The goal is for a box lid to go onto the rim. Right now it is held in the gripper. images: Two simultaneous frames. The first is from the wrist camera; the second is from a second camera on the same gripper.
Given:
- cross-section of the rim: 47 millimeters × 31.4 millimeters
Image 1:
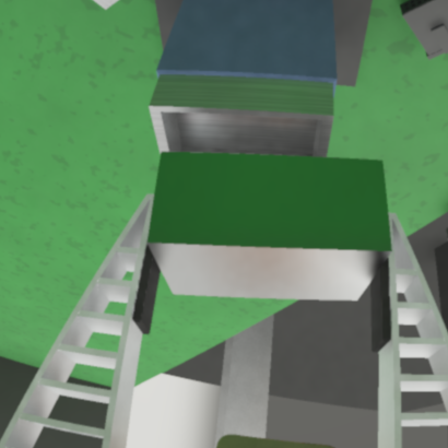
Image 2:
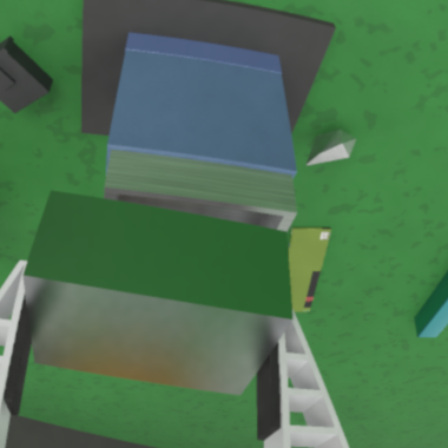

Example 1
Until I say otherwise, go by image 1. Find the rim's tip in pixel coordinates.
[241, 150]

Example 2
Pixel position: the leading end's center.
[269, 192]

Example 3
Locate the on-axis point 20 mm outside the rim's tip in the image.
[233, 211]

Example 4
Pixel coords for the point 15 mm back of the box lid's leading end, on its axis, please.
[268, 244]

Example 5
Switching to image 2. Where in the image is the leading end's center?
[158, 260]

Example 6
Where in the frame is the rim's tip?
[192, 236]

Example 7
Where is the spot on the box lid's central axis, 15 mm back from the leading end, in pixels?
[151, 312]

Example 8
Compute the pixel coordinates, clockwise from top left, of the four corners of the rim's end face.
[104, 187], [297, 213], [261, 277], [101, 258]

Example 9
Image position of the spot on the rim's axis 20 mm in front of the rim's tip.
[189, 304]

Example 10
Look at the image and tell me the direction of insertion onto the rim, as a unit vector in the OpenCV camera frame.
[0.07, -0.87, 0.48]

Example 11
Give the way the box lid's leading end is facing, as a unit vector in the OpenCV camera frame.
[0.10, -0.81, 0.58]

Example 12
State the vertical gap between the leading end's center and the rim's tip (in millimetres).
11.0 mm

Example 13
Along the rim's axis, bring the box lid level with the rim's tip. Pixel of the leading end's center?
[161, 224]

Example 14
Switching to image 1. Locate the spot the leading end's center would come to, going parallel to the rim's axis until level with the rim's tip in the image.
[272, 160]

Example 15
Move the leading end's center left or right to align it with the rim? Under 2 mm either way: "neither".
left

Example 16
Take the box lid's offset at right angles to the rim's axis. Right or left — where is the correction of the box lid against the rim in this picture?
Left

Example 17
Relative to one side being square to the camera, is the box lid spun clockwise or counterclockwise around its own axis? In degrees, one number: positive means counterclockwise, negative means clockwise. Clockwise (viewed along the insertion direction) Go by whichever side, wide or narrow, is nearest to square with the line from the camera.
-1.3

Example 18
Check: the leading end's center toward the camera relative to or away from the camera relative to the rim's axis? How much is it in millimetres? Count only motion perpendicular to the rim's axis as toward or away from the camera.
away, 3.0 mm

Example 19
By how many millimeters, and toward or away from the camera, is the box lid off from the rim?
3.0 mm away from the camera.

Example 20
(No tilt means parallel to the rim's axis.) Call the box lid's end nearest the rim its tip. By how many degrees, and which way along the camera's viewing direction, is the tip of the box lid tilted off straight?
5.9° toward the camera

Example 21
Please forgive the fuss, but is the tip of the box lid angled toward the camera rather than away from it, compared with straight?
Yes

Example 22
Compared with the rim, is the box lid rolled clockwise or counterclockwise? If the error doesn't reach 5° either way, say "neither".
neither

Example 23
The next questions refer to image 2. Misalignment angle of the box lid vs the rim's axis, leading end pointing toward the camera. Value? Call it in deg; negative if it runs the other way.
-6.4

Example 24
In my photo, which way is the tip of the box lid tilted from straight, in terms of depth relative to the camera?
Away from the camera
